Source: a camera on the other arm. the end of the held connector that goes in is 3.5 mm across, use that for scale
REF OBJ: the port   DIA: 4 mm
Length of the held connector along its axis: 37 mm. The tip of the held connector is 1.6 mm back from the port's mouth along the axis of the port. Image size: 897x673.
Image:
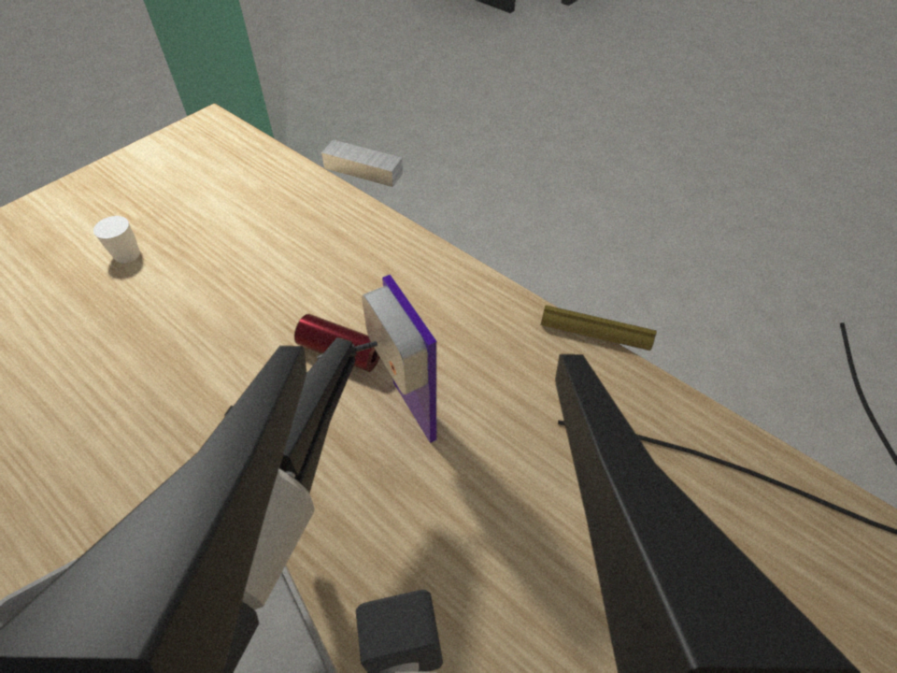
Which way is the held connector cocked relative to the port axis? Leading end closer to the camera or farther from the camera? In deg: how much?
Unclear from this view: probably between 28.0° closer and 13.0° farther. I'd look again from closer, or from another side.
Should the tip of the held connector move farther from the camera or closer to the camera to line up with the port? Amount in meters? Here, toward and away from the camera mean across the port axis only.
Can't tell exactly from this view: probably between 0.0100 m closer and 0.0020 m farther. I'd look again from closer, or from another side.
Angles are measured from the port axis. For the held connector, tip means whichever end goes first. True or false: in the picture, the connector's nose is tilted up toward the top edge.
False
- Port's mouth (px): [392, 367]
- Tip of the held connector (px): [377, 343]
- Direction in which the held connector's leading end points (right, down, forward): [0.94, -0.27, 0.19]
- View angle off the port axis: 78.0°
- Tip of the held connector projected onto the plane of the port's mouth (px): [379, 342]
